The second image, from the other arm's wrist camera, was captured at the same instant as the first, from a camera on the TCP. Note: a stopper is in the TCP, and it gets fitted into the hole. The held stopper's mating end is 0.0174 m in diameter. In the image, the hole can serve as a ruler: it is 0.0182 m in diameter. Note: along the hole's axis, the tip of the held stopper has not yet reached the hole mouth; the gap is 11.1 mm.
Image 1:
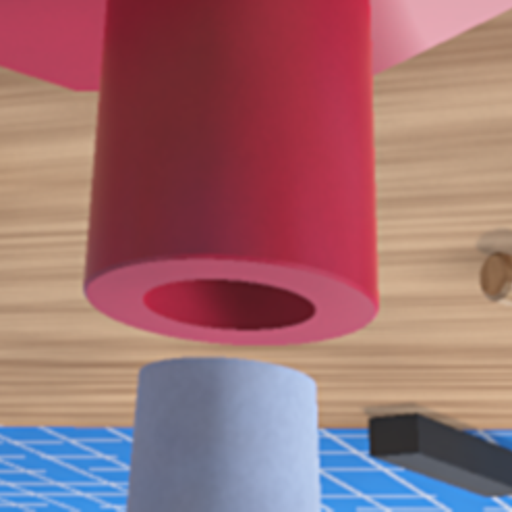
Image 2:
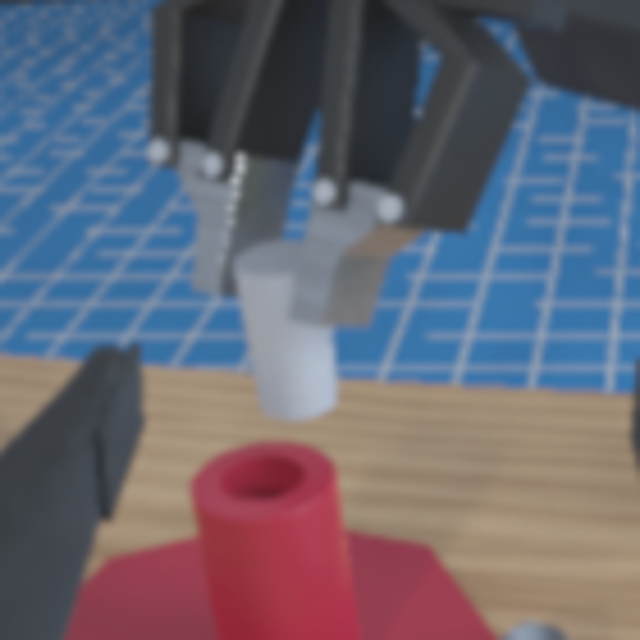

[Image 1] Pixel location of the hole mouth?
(228, 306)

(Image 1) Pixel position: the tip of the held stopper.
(226, 380)

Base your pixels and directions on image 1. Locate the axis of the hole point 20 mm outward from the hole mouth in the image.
(223, 509)

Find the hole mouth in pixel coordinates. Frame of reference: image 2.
(262, 477)

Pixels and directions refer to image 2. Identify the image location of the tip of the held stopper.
(298, 400)

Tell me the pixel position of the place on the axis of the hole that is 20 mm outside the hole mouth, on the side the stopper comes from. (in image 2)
(249, 393)

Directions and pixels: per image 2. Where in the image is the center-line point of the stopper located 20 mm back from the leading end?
(286, 314)

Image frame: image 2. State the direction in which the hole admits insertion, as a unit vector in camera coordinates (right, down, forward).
[0.08, 0.93, 0.36]

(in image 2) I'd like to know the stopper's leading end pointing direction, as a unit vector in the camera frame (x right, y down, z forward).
[0.08, 0.93, 0.36]

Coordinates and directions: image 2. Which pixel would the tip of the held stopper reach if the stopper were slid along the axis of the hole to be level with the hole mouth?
(304, 446)

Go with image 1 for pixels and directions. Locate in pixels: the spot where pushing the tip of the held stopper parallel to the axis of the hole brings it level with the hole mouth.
(229, 262)

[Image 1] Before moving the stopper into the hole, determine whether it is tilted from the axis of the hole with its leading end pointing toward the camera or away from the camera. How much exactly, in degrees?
0°

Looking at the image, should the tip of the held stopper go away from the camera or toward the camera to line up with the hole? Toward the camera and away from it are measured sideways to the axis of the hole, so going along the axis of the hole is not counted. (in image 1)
away

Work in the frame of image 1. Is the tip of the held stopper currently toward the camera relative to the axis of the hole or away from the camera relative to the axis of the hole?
toward

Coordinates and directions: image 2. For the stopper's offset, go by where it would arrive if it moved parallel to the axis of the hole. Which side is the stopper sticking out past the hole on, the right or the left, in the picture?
right

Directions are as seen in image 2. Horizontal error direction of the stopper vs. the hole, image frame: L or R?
R

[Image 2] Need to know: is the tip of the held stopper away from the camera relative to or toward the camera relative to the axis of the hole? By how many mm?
11 mm away

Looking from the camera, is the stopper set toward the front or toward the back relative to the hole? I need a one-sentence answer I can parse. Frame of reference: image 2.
It is set toward the back.
